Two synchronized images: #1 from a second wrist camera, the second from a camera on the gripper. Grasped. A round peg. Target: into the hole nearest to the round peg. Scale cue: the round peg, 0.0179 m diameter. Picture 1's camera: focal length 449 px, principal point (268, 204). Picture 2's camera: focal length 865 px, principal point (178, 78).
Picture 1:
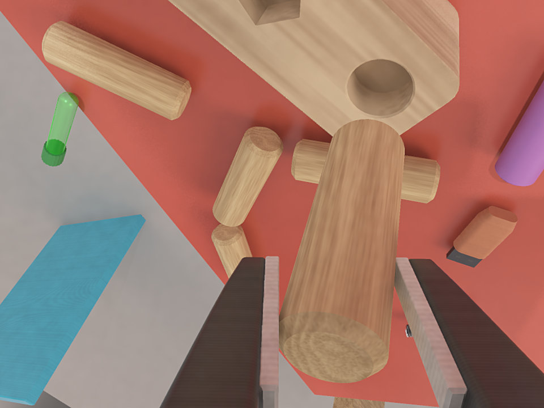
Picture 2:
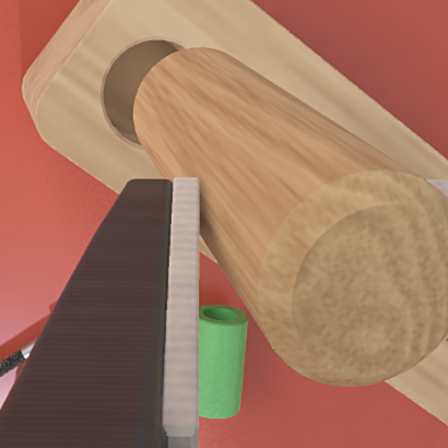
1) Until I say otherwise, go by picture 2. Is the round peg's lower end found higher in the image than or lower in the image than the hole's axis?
Higher
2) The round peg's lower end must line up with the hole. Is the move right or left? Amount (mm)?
Left, 0.1 mm
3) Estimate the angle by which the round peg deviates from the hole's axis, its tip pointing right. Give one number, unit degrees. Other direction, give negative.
0
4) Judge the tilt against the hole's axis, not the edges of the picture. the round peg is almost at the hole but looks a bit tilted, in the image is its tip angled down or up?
its tip is angled up.
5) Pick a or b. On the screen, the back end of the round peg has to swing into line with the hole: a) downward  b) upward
b
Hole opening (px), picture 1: (379, 90)
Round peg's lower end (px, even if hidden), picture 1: (367, 146)
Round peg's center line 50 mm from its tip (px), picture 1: (336, 311)
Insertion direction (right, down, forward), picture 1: [0.27, -0.71, 0.65]
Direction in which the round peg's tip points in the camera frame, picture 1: [0.26, -0.64, 0.72]
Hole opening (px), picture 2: (157, 94)
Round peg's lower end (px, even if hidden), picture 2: (193, 107)
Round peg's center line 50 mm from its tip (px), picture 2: (333, 246)
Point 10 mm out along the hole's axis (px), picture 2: (170, 102)
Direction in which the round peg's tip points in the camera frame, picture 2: [-0.22, -0.20, 0.95]
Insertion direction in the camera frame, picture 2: [-0.23, -0.10, 0.97]
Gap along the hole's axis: 24.0 mm
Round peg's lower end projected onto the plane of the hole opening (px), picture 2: (158, 88)
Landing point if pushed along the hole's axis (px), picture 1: (378, 93)
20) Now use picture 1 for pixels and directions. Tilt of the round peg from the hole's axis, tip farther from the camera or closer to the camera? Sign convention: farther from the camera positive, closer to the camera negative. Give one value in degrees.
6
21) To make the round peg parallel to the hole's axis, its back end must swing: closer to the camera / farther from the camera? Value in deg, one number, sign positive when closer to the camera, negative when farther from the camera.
-6
